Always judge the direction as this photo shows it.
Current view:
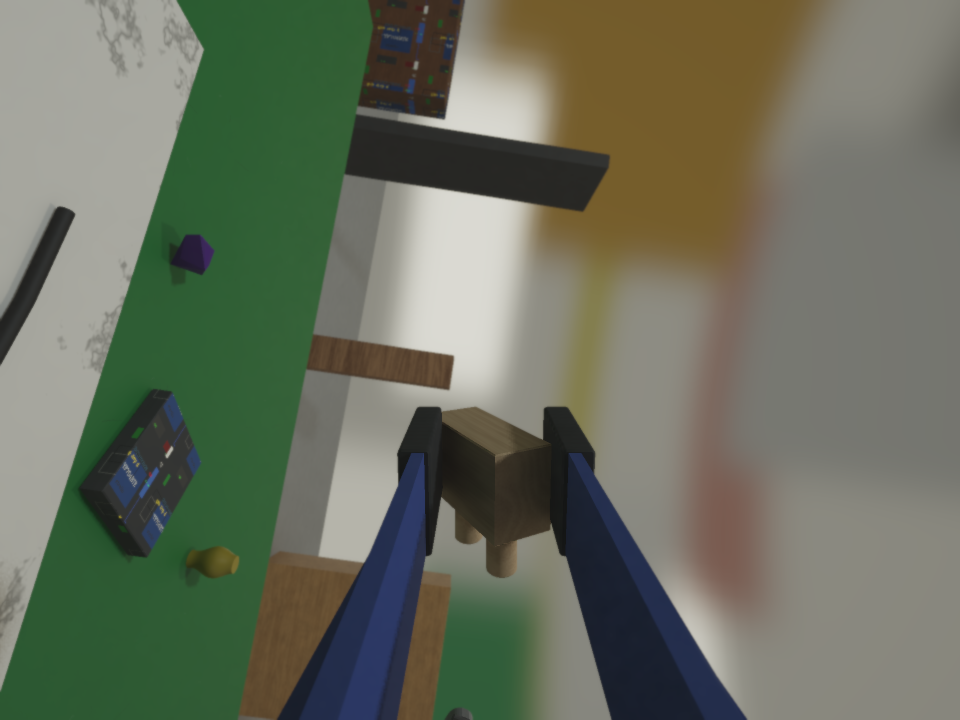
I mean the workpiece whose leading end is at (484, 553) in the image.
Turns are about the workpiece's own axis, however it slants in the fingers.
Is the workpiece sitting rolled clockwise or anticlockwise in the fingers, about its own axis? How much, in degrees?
anticlockwise, 29 deg
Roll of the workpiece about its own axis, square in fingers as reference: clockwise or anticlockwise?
anticlockwise
